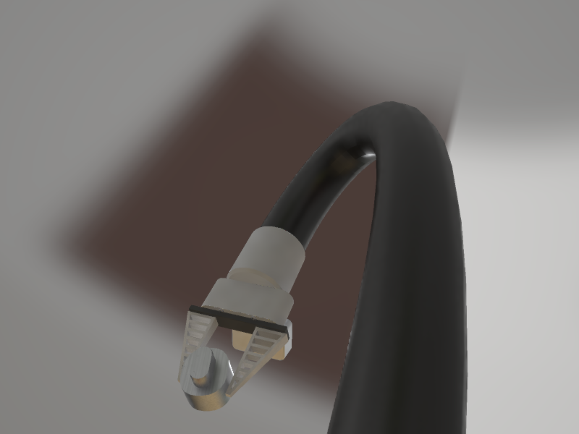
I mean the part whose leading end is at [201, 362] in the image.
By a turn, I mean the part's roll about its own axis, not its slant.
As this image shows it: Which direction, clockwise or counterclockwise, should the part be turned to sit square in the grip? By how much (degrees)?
16.8° clockwise
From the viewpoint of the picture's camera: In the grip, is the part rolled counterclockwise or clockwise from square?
counterclockwise
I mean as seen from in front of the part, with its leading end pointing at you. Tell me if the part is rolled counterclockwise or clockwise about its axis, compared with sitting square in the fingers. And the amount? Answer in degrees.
16.8° counterclockwise
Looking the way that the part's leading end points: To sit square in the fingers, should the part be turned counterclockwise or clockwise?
counterclockwise
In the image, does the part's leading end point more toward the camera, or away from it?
toward
